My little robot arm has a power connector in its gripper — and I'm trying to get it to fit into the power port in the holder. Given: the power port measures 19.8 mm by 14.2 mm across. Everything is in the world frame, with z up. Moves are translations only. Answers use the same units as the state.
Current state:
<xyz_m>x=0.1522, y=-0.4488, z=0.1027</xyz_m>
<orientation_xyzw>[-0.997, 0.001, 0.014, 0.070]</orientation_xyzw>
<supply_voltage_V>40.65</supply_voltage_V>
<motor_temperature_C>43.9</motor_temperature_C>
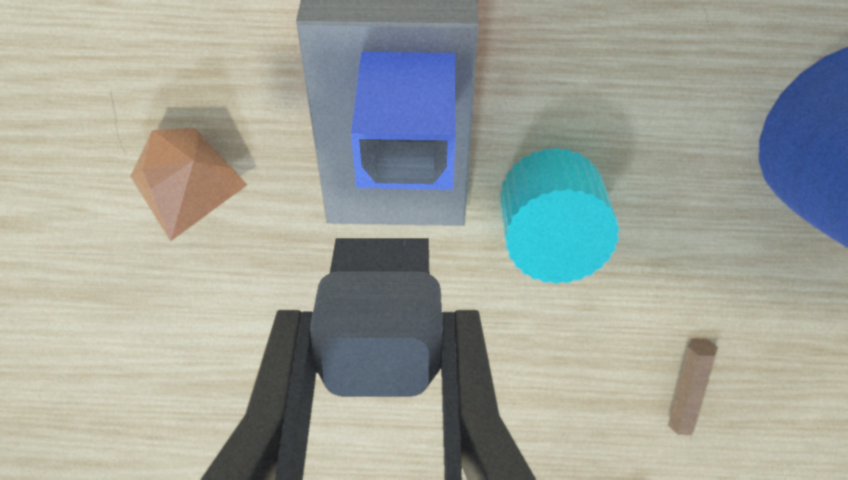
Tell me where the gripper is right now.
x=0.1522, y=-0.4488, z=0.1027
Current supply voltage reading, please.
40.65 V
